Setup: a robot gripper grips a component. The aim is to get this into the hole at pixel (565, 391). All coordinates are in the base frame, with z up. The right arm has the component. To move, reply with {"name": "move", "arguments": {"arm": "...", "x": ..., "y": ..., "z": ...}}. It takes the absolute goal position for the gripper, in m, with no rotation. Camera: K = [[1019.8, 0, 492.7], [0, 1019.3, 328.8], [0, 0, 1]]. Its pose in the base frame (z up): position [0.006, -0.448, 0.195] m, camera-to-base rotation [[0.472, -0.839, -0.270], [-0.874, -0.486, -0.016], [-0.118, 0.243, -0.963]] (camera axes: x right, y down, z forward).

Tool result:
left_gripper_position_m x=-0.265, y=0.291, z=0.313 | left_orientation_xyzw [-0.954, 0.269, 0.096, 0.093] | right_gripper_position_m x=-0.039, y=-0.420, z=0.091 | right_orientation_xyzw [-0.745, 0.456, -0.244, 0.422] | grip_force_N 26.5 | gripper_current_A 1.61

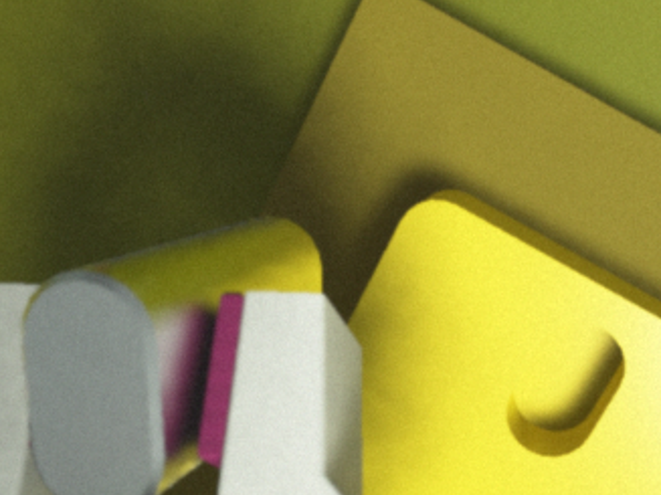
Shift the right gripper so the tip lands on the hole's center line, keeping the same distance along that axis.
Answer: {"name": "move", "arguments": {"arm": "right", "x": -0.041, "y": -0.464, "z": 0.091}}

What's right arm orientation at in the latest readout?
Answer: [-0.745, 0.456, -0.244, 0.422]
